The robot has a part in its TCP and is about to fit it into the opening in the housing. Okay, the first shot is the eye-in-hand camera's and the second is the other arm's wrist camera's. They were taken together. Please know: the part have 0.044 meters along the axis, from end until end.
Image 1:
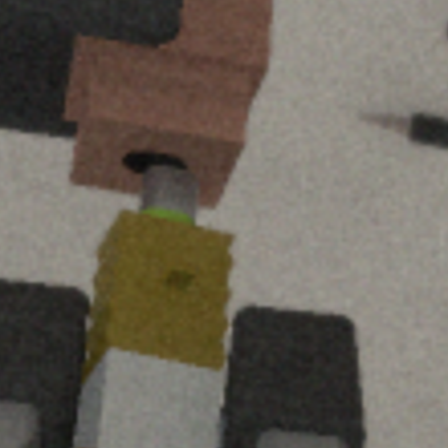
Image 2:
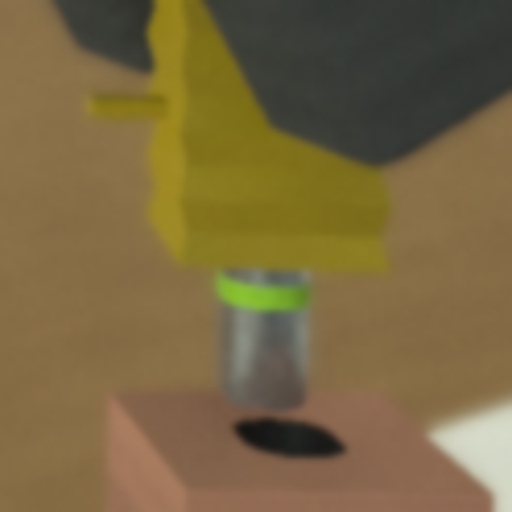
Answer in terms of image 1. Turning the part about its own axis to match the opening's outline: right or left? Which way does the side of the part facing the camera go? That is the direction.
Left
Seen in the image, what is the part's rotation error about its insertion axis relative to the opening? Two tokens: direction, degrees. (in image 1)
clockwise 6
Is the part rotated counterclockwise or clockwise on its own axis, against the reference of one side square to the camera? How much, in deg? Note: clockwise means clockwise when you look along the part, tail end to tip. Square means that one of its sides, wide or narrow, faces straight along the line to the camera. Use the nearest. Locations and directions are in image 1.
Can't tell exactly from this view: probably between 37 degrees clockwise and 4 degrees clockwise. I'd look again from closer, or from another side.
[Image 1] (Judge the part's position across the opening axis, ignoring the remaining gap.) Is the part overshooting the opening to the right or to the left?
right
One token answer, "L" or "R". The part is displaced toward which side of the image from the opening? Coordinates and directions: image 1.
R
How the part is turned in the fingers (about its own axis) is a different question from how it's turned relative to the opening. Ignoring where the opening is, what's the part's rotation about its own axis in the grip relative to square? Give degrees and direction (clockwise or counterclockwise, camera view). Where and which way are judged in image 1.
14° clockwise
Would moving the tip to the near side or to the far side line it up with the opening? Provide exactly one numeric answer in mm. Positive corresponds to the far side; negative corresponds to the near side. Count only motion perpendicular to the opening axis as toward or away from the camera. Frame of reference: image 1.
1
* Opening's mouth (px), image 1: (154, 164)
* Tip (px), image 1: (171, 177)
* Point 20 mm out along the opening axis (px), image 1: (133, 352)
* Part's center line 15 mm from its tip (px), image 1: (156, 317)
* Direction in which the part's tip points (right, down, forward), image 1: [0.09, -0.77, 0.63]
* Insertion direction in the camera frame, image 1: [0.09, -0.77, 0.63]
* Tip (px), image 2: (261, 394)
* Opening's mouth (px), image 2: (288, 437)
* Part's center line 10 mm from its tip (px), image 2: (262, 187)
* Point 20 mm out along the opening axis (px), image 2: (291, 17)
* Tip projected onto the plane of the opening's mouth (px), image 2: (261, 426)
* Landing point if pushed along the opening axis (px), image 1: (172, 163)
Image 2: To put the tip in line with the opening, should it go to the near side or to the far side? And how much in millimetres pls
Near side, 1 mm
